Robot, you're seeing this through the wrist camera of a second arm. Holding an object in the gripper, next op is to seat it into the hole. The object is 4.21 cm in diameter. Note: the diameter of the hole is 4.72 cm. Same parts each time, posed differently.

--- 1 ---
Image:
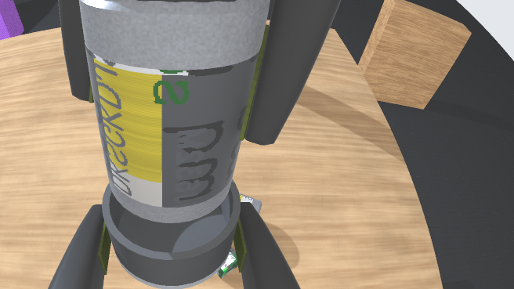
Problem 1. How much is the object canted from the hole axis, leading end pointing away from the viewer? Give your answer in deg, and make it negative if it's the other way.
1
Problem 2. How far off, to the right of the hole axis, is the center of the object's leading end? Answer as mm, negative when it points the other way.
0
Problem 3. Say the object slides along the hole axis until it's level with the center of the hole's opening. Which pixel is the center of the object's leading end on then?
(171, 198)

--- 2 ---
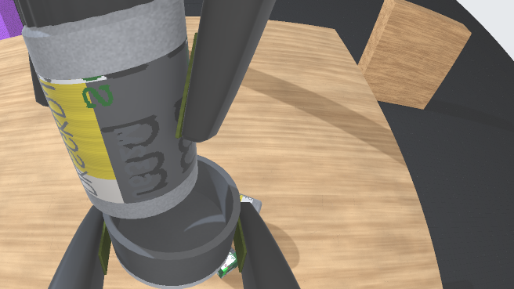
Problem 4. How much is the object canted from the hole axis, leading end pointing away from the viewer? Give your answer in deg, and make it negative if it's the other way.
-3
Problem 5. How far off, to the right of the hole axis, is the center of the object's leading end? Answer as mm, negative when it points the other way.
-10
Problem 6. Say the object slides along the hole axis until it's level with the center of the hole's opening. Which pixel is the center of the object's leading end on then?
(143, 188)

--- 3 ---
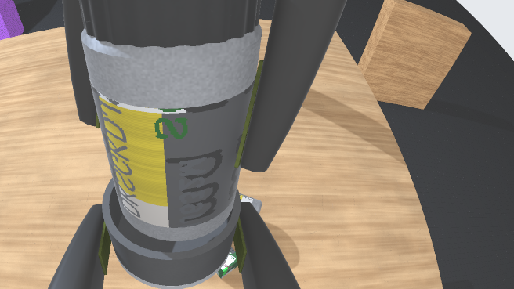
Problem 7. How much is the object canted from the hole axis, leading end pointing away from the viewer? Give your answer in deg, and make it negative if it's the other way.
0
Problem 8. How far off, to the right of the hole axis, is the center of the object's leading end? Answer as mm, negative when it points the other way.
2
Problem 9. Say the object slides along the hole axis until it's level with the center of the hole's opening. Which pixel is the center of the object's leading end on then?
(176, 200)
